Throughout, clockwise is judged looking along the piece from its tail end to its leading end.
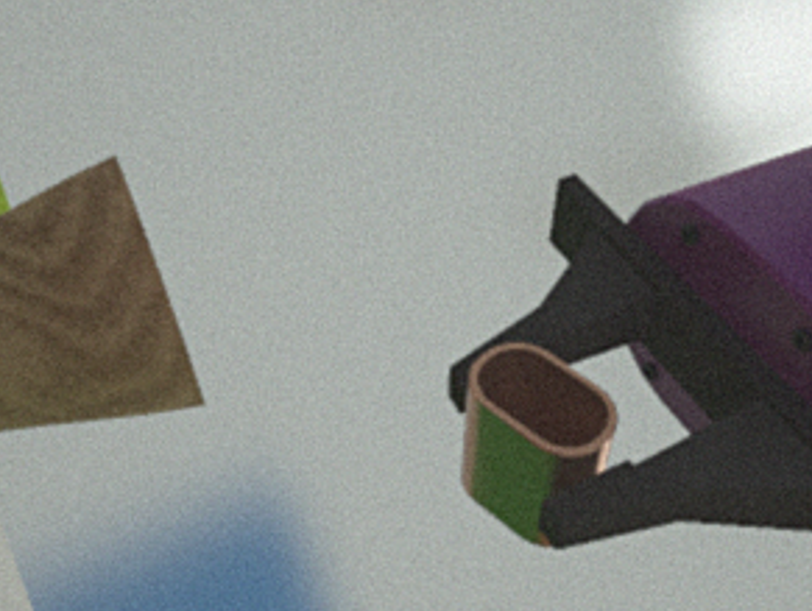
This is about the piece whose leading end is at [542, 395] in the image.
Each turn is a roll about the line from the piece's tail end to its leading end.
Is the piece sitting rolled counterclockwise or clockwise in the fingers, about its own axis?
clockwise
